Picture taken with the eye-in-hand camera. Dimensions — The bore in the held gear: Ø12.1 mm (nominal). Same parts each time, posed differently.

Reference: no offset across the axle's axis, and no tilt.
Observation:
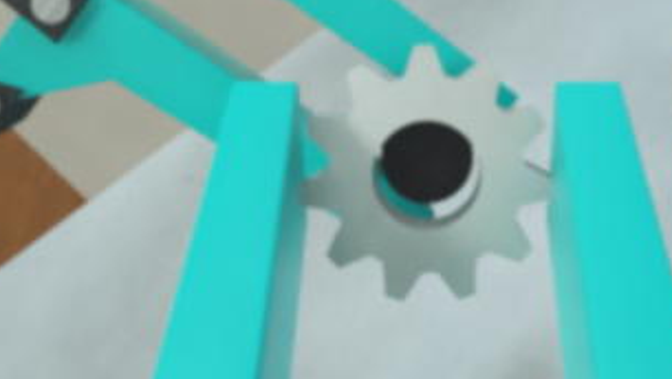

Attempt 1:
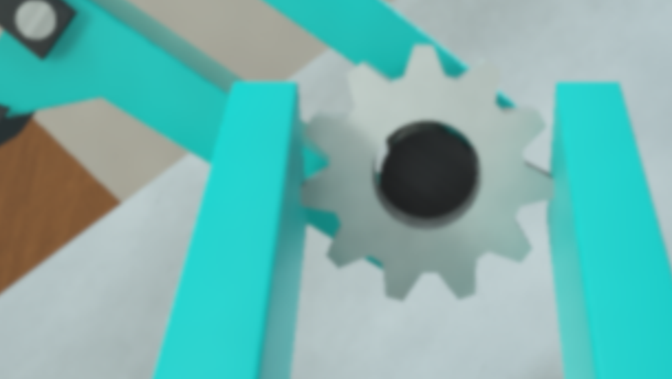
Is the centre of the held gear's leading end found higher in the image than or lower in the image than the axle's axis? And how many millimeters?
higher, 2 mm
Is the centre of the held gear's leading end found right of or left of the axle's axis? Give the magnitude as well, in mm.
0 mm

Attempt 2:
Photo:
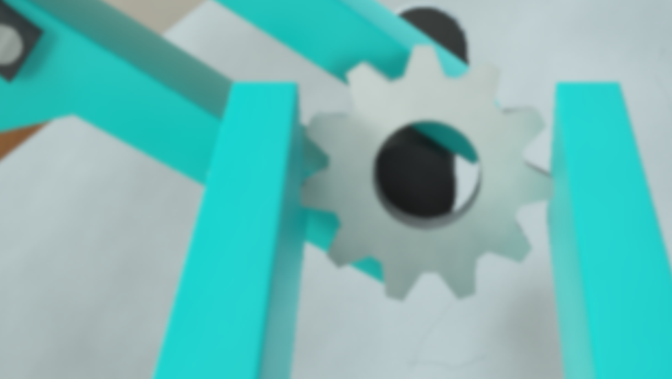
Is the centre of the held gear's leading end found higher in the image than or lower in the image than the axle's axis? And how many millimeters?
higher, 4 mm
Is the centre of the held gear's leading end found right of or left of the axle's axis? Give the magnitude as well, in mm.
right, 2 mm

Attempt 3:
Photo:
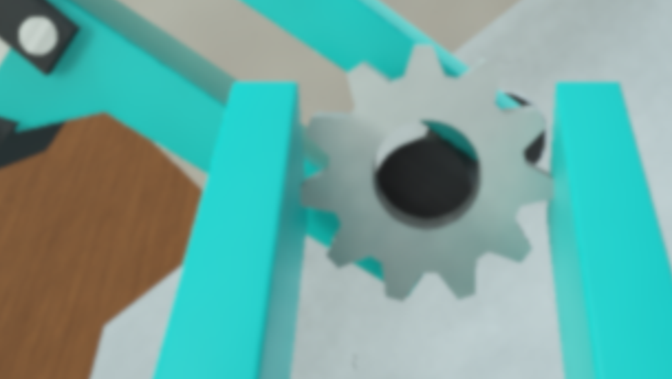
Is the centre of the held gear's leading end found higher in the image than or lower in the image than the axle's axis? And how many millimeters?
higher, 3 mm
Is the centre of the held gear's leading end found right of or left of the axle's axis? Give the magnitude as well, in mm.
right, 1 mm

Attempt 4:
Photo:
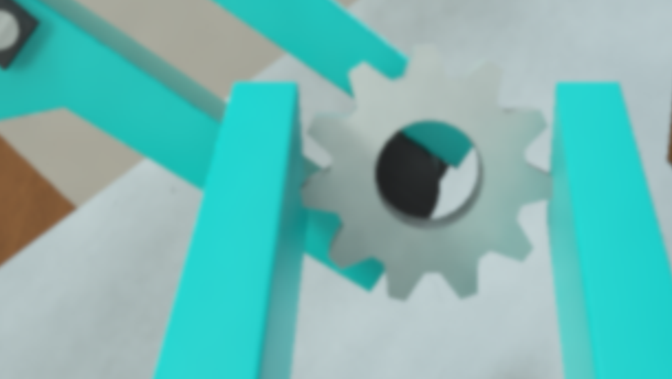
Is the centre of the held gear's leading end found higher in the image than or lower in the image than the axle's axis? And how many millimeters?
higher, 3 mm
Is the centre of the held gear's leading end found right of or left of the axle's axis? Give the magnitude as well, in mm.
right, 4 mm
